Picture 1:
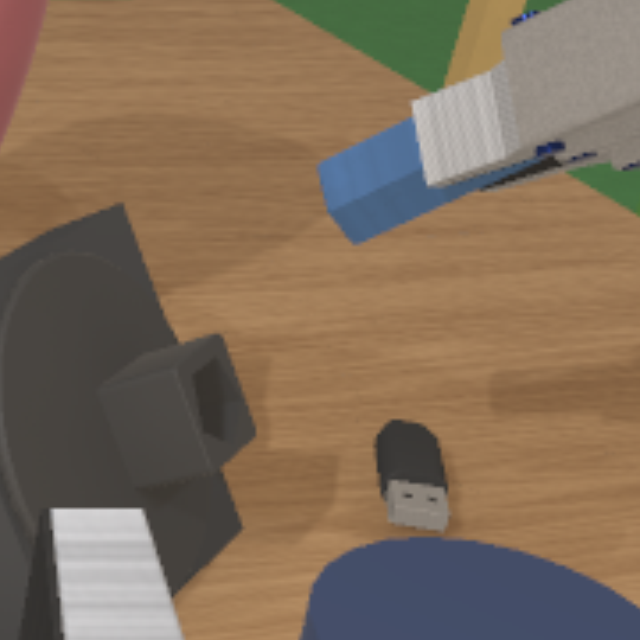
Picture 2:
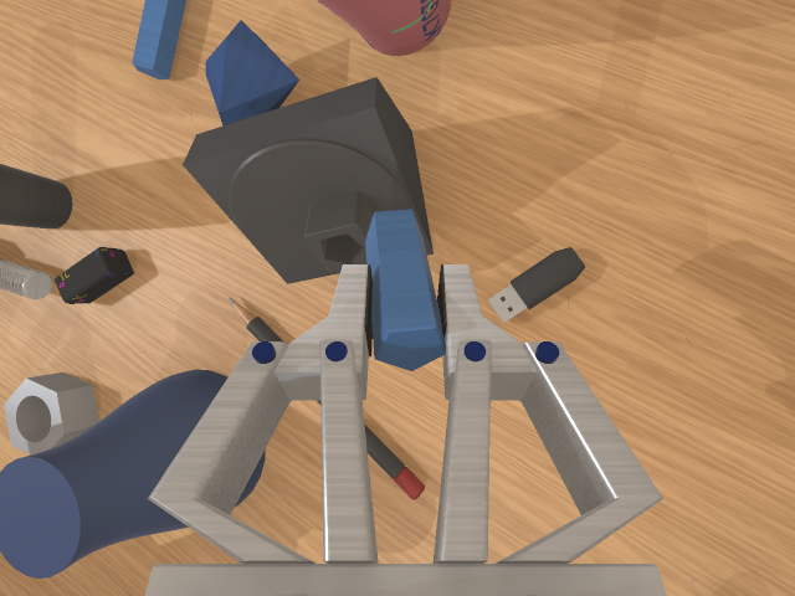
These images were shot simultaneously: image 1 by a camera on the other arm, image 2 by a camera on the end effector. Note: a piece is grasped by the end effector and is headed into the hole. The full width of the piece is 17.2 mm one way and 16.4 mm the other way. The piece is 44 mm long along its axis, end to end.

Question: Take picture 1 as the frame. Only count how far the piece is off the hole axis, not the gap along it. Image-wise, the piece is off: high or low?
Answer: High
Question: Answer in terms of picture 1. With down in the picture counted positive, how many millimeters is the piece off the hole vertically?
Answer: -29.9 mm
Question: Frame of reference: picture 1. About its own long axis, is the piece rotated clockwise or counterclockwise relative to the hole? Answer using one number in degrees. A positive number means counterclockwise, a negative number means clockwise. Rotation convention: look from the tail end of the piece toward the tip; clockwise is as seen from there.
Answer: -18
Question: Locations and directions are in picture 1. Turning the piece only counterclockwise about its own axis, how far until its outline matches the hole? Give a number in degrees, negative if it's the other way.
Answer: 18
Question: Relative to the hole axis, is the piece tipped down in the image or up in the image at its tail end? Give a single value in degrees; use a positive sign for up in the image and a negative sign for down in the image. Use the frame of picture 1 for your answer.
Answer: 7
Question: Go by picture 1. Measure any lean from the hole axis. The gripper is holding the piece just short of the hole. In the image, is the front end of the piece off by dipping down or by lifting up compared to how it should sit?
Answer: down
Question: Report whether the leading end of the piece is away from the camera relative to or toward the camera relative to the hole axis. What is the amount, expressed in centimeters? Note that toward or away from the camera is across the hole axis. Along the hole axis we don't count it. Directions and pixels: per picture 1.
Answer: Away, 2.48 cm
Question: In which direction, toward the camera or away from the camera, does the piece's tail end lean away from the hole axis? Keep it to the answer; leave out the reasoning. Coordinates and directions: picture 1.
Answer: Away
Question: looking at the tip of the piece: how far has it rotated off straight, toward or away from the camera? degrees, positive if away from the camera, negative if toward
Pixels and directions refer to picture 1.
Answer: -8°
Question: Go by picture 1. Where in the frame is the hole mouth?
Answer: (217, 401)
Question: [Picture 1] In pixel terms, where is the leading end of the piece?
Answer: (337, 202)
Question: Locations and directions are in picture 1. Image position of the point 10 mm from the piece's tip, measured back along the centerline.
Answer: (387, 179)
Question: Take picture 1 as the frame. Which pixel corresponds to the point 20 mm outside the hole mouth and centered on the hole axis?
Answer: (312, 377)
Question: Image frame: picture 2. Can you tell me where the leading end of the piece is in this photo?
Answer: (393, 230)
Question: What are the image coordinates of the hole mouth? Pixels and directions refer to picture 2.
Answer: (342, 249)
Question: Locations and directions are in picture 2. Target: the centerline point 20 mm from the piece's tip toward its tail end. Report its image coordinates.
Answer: (400, 276)
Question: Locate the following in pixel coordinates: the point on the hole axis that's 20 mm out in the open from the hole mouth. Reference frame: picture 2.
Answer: (337, 291)
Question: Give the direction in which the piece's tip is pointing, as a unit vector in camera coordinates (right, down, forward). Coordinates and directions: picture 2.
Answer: [-0.11, -0.72, 0.69]
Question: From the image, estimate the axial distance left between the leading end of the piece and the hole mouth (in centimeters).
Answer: 2.17 cm
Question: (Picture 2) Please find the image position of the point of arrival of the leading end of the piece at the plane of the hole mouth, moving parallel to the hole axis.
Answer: (394, 181)
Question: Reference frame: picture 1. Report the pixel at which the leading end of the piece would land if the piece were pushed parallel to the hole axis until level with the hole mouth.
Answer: (237, 236)
